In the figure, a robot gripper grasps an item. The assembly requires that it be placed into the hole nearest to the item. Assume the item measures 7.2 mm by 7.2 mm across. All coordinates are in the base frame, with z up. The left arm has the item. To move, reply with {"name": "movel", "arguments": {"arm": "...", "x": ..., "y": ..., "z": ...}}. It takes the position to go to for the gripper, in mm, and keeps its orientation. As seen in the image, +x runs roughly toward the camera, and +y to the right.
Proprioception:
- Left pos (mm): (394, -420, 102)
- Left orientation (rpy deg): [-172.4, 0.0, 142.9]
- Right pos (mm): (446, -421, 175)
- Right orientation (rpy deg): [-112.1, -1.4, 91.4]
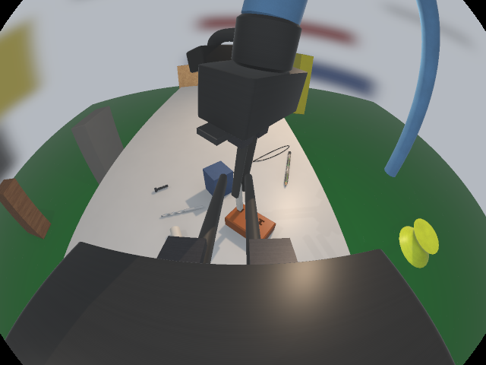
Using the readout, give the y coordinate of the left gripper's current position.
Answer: -420
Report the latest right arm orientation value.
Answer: [-112.1, -1.4, 91.4]
